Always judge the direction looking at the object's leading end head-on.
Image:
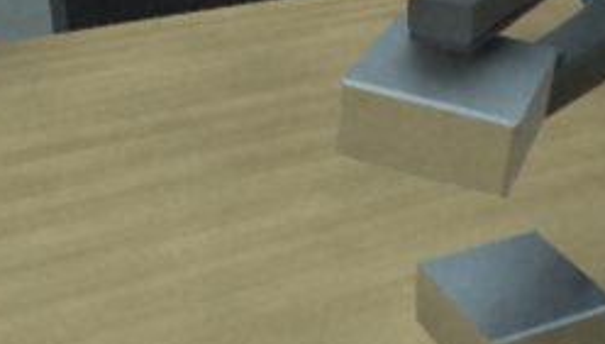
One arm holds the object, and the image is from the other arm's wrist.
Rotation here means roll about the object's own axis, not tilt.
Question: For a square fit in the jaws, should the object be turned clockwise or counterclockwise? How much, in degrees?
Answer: Counterclockwise, 6.5°
